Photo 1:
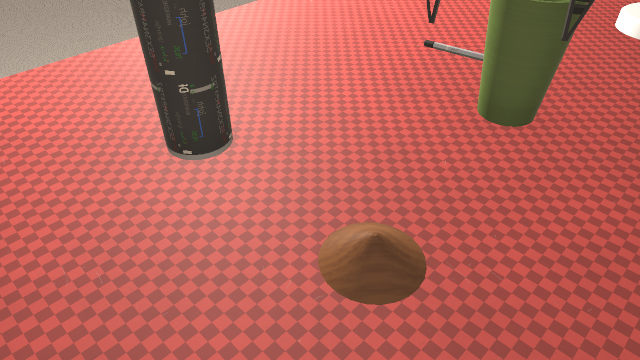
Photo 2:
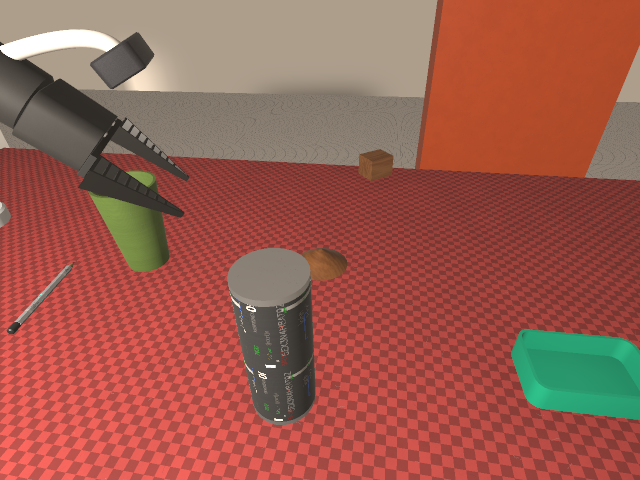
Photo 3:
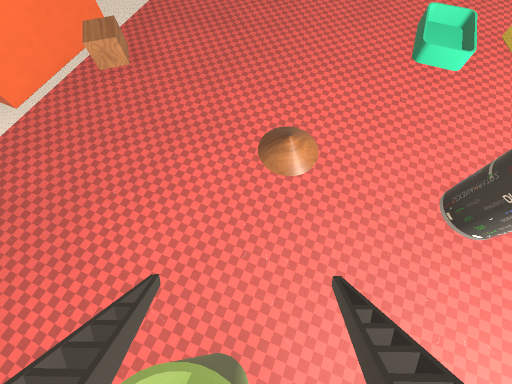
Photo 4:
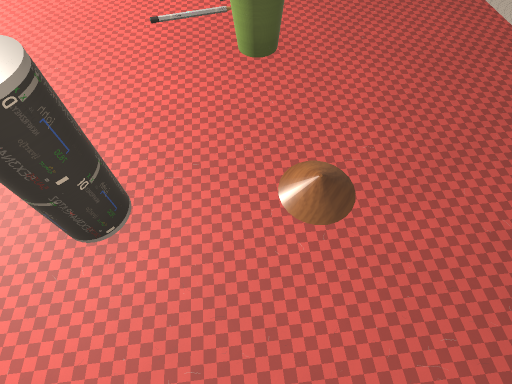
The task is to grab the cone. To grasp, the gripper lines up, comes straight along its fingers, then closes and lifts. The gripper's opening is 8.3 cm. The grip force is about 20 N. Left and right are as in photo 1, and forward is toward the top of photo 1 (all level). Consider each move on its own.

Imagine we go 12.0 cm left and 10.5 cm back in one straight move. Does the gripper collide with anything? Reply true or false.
false

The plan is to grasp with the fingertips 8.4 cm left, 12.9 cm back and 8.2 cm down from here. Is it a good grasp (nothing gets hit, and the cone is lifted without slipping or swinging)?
No
